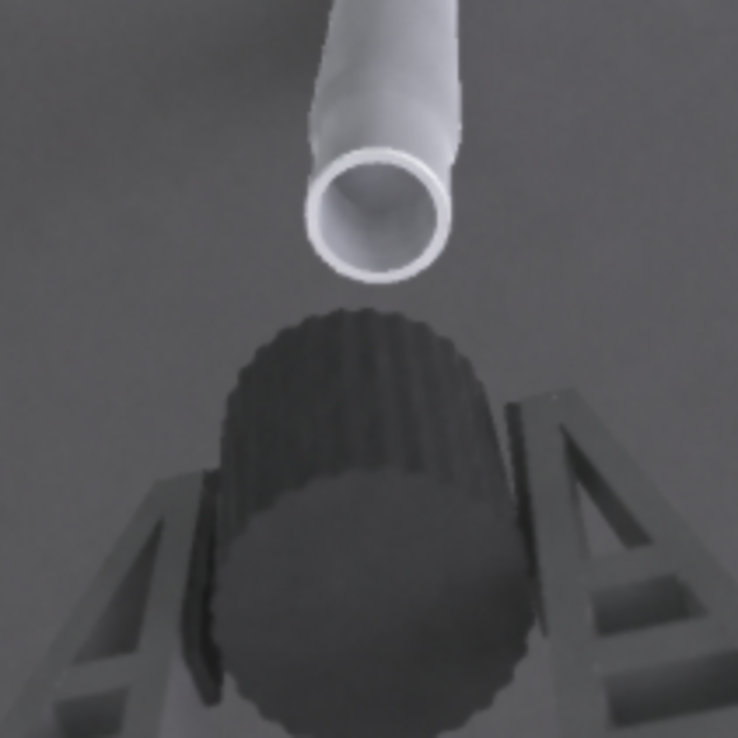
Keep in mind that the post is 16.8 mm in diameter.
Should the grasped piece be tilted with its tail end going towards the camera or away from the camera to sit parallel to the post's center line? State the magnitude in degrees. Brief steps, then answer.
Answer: If it were straight, the grasped piece would be seen about 32° from end-on
It's seen about 31° from end-on
Its tail end leans 32 - 31 = 1° towards the camera, so its leading end points away from the camera
Final answer: Away, 1°

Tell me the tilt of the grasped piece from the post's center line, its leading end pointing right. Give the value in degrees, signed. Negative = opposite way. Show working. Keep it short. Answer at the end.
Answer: Leading end at (357, 431)
20 mm back along its center line: (370, 572)
If it were straight, that would be at (344, 576)
The difference has a component of 25.2 px right
At about 13.0 px/mm, that's 25.2 / 13.0 = 1.9 mm
Its tail end leans asin(1.9 / 20) = 5° that way, so its leading end points left
Final answer: -5

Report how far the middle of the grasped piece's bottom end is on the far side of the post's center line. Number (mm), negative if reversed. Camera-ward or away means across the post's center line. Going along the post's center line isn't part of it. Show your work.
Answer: Leading end at (357, 431), post at (377, 217)
Gap along the axis ≈ 40.7 mm
Pushed straight on, it lands at (374, 231)
Its miss has a component of 14.4 px away from the camera
Scale that way ≈ 8.06 px/mm
Offset = 14.4 / 8.06 = 1.8 mm
Final answer: +1.8

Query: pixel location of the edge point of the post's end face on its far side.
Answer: (371, 284)

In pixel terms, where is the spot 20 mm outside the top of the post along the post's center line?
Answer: (370, 302)
